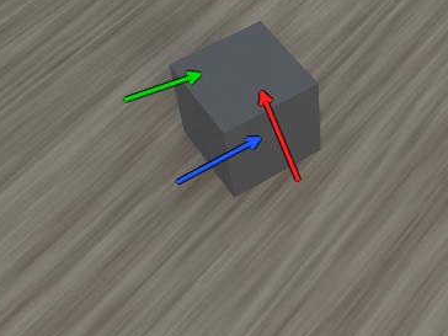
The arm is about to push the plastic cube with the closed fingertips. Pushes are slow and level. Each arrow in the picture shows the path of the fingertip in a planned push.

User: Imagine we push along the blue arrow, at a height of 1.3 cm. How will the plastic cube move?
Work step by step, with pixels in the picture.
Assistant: The push goes from (178, 181) to (258, 138).
In the picture, it goes mostly right.
The center of mass is at (247, 108). Projected to the push's height, it's at (249, 120).
The push's line passes below the center of mass.
Pushing right, below the center of mass, turns it counterclockwise.
Answer: It slides, and turns counterclockwise by about 35° (seen from above).
